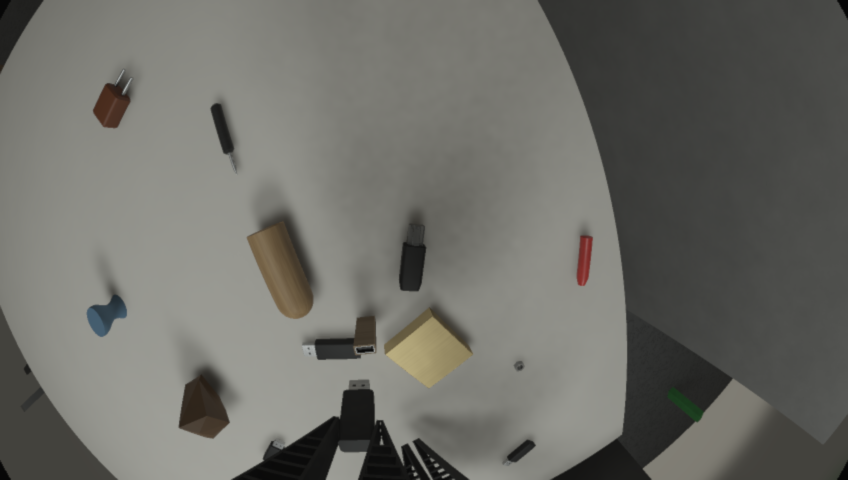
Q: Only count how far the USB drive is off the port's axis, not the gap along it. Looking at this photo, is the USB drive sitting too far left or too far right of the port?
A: It's sitting too far left.

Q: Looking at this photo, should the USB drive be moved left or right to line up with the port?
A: It should be moved right.
